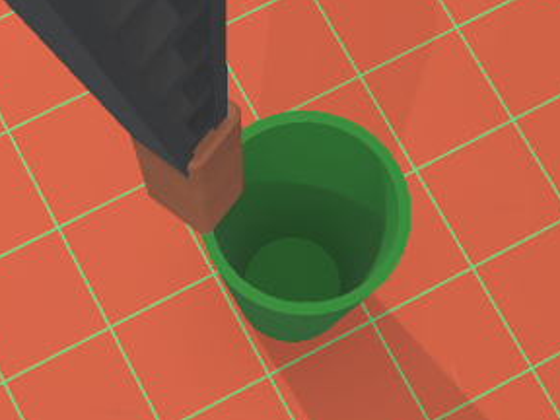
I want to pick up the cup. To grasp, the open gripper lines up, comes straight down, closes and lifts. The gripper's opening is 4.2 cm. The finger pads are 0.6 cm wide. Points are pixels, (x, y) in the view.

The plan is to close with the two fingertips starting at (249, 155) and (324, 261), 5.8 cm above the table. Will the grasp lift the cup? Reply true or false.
true
